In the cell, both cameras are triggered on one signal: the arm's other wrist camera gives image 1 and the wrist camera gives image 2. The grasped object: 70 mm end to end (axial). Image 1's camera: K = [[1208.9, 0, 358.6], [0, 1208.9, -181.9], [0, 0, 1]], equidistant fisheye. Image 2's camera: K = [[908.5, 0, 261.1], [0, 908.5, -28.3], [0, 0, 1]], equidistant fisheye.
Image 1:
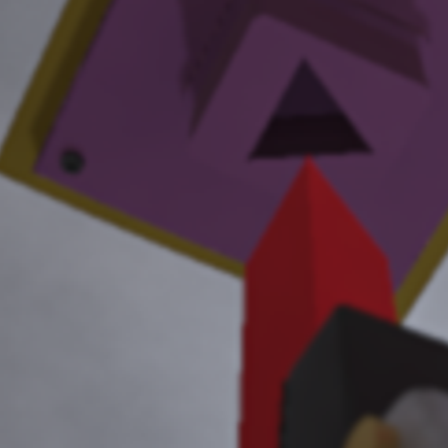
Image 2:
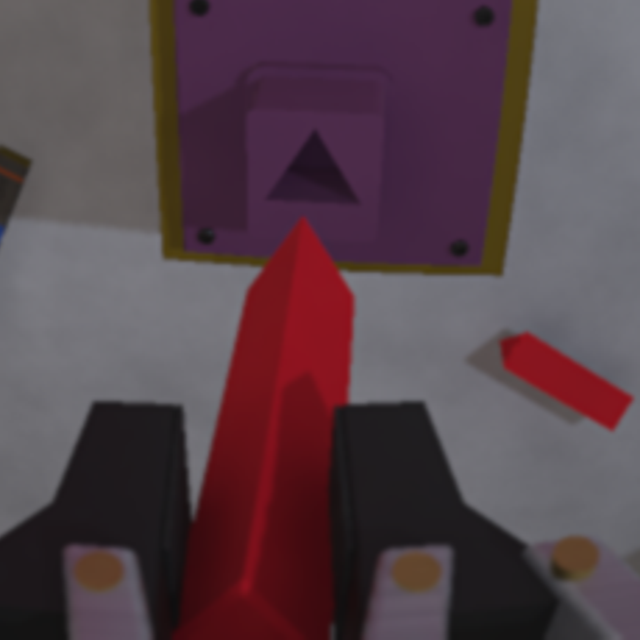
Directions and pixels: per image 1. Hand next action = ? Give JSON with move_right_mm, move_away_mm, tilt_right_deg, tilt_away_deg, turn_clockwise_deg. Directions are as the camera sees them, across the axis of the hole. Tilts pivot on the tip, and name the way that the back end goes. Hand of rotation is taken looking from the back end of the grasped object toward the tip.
{"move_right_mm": -0.1, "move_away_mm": 0.1, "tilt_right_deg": 0, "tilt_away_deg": 0, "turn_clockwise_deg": 0}
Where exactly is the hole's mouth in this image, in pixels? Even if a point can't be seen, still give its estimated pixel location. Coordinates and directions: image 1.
[308, 124]
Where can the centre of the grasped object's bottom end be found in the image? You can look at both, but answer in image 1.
[312, 224]
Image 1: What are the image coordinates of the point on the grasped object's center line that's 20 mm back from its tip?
[318, 316]
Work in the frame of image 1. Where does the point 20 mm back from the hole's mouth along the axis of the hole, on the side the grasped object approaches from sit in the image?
[311, 192]
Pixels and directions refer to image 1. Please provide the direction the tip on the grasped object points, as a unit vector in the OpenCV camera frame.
[-0.06, -0.20, 0.98]
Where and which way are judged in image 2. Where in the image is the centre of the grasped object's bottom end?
[301, 264]
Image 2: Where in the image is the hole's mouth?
[313, 178]
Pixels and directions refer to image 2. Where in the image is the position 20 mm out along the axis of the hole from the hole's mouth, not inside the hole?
[306, 236]
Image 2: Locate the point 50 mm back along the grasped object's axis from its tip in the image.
[266, 499]
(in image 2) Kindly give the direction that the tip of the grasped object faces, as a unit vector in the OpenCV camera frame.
[0.12, -0.29, 0.95]
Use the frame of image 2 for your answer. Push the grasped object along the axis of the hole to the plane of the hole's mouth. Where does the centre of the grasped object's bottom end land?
[313, 178]
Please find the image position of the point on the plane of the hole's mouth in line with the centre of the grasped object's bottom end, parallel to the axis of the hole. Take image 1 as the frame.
[308, 123]
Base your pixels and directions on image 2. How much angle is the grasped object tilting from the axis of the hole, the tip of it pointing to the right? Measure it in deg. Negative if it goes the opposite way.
0
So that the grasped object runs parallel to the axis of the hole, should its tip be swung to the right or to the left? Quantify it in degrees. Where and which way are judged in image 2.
0°
